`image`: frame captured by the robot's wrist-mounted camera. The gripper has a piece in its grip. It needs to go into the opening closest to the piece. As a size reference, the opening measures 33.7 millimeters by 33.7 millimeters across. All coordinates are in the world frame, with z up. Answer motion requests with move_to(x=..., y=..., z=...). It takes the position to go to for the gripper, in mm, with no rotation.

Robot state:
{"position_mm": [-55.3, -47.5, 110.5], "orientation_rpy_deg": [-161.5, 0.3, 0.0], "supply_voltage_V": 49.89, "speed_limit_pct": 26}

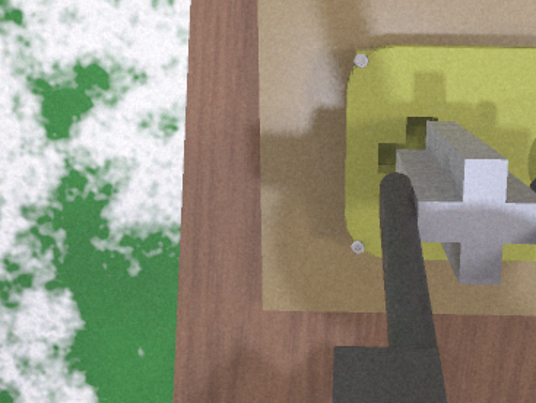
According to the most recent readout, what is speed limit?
26%
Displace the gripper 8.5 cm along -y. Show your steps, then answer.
Now at [-55.3, -47.5, 110.5]
Move by [0.0, -85.0, 0.0]
x: -55.3 + 0.0 = -55.3
y: -47.5 - 85.0 = -132.5
z: 110.5 + 0.0 = 110.5
=> move_to(x=-55.3, y=-132.5, z=110.5)
